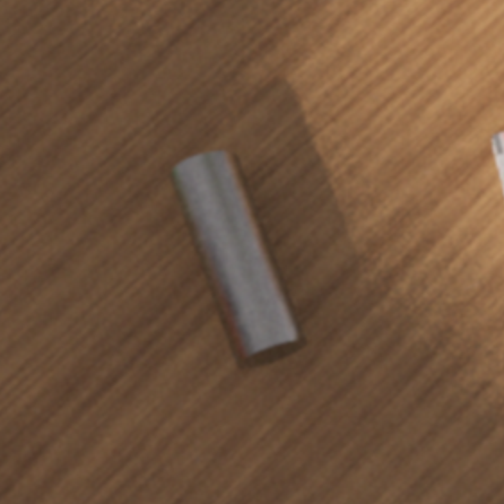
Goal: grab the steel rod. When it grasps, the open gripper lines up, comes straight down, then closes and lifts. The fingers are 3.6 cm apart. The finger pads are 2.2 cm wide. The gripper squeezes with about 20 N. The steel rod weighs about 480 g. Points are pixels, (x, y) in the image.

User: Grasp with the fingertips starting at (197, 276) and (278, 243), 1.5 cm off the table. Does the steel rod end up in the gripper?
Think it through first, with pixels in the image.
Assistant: Way in: clear.
The fingers overlap it by 1.5 cm from their tips.
Width at the pads: 2.9 cm
Once gripped, the pads press on it about 5° from head-on.
Weight: about 480 g
Center of mass: (237, 259), 0.0 cm horizontally from the middle of where it's gripped
The pads can hold that.
Answer: Yes
